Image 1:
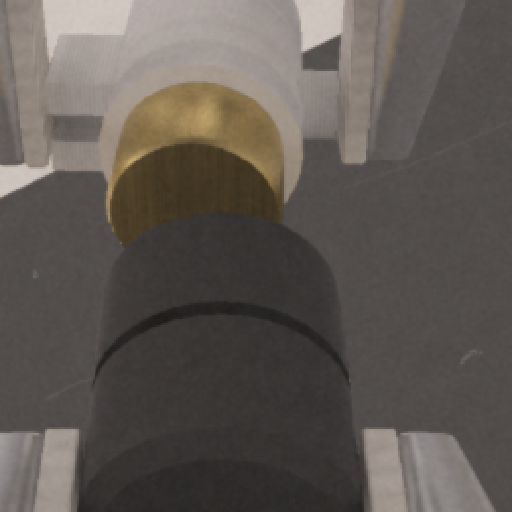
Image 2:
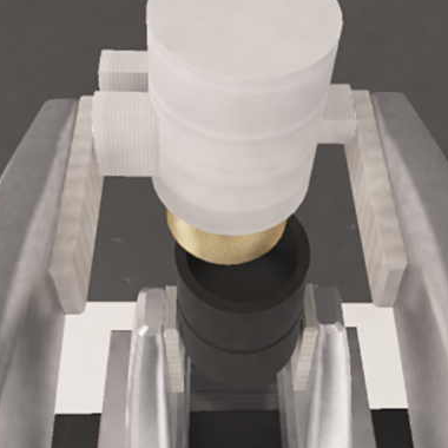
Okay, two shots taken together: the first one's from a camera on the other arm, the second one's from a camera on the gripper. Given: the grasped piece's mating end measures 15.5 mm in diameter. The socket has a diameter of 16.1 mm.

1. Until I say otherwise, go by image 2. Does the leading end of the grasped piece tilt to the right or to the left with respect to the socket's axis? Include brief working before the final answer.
Leading end at (226, 213)
30 mm back along its center line: (241, 40)
If it were straight, that would be at (227, 40)
The difference has a component of 14.3 px to the right
At about 9.88 px/mm, that's 14.3 / 9.88 = 1.4 mm
Its rear end leans asin(1.4 / 30) = 3° that way, so its leading end points to the left
=> left
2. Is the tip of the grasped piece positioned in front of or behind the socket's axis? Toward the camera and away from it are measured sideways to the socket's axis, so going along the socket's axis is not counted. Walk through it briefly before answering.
Image 2: leading end at (226, 213), socket at (242, 248)
Image 1: leading end at (194, 215), socket at (220, 308)
Let g be the gap along the axis, d the offset away from image 2's camera, and s the offset to the right in image 2
s ≈ -2.3 mm
In image 2 it looks 4.3 mm out along the axis: 0.53 g + 0.85 d + 0.02 s = 4.3
In image 1 it looks 8.1 mm out along the axis: 0.64 g - 0.76 d + 0.03 s = 8.1
Solving: g = 10.8 mm, d = -1.6 mm
=> in front
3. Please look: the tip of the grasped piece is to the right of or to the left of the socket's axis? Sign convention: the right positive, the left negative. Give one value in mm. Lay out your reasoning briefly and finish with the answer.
Leading end at (226, 213), socket at (242, 248)
Gap along the axis ≈ 10.8 mm
Pushed straight in, it lands at (226, 258)
Its miss has a component of 16.1 px to the left
Scale that way ≈ 7.12 px/mm
Offset = 16.1 / 7.12 = 2.3 mm
=> -2.3
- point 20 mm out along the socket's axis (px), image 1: (220, 171)
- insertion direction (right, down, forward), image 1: [0.00, 0.65, -0.76]
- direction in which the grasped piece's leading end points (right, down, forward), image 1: [-0.05, 0.65, -0.76]
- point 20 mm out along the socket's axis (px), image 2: (245, 158)
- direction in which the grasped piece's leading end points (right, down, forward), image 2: [-0.05, 0.75, 0.66]
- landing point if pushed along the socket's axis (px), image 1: (191, 294)
